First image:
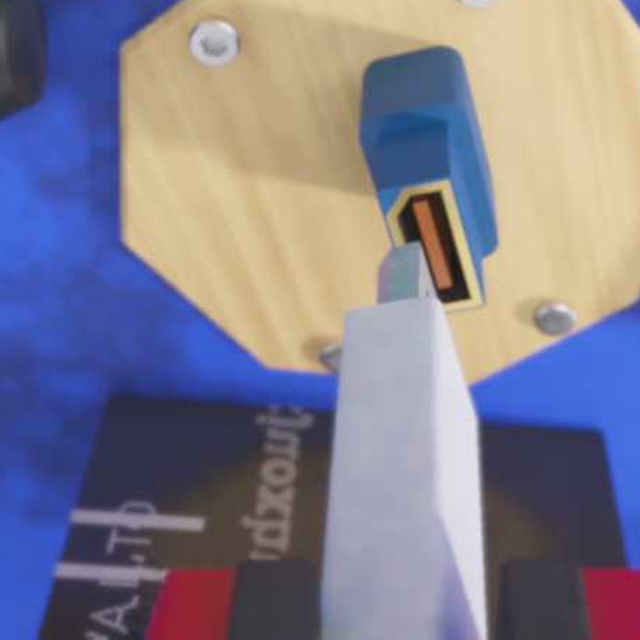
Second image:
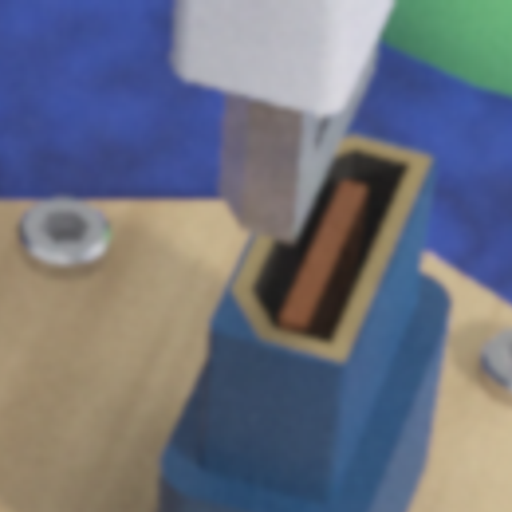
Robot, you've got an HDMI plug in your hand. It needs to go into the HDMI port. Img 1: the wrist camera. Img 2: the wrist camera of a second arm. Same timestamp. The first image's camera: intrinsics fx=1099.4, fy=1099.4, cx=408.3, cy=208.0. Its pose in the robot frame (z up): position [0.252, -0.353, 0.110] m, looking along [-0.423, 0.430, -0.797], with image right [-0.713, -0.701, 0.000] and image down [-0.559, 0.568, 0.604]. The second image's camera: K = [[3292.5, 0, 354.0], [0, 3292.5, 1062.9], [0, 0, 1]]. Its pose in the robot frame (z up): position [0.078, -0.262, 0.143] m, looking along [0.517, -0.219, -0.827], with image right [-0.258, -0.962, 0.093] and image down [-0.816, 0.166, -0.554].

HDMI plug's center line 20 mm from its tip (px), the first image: (411, 463)
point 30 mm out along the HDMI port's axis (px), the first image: (439, 495)
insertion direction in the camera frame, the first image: [0.00, -0.60, 0.80]
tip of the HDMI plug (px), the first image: (413, 299)
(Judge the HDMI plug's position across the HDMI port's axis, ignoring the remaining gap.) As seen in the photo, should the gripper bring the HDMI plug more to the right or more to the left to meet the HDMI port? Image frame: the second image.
It should bring it more to the right.
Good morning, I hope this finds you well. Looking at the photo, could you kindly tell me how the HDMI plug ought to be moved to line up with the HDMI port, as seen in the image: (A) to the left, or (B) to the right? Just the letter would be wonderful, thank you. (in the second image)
B
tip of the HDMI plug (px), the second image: (291, 146)
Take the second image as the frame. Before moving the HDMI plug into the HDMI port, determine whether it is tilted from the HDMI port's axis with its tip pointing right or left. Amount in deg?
1° right
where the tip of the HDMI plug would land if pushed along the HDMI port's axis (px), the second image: (282, 236)
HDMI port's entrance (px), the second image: (325, 240)
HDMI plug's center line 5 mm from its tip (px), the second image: (298, 65)
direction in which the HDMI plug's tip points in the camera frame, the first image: [0.01, -0.60, 0.80]
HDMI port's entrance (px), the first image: (432, 251)
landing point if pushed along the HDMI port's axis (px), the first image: (413, 259)
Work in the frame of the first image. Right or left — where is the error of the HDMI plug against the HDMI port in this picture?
Left
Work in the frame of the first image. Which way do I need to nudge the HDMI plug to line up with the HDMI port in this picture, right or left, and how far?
Right, 2.0 mm
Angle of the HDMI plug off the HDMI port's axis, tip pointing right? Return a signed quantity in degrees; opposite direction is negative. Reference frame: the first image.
1
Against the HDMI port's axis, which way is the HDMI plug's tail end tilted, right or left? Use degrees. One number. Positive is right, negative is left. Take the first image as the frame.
-1
